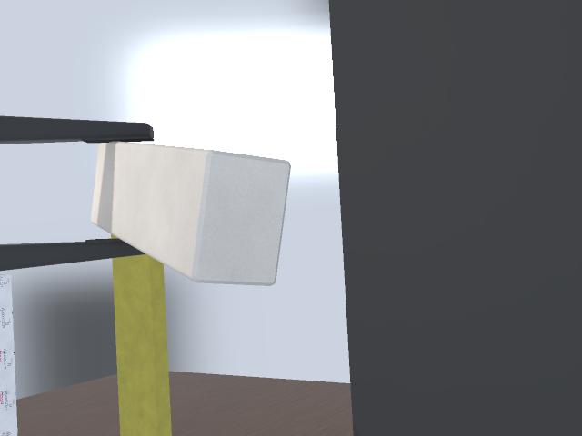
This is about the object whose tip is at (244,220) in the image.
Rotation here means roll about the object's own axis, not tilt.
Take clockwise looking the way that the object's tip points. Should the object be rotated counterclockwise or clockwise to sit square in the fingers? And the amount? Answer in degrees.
Clockwise, 7°
